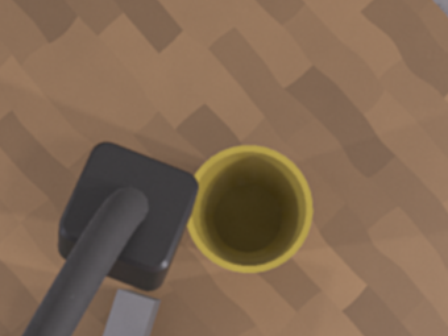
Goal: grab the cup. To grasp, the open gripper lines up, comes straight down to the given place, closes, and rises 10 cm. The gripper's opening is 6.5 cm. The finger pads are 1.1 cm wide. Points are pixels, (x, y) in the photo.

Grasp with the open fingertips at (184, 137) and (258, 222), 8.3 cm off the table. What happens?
It's held firmly, and lifts cleanly.
